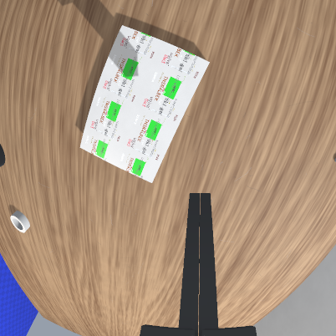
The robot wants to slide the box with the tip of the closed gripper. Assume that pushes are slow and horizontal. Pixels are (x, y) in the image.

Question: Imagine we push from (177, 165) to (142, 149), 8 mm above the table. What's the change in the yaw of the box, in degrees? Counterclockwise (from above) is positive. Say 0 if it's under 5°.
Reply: -19
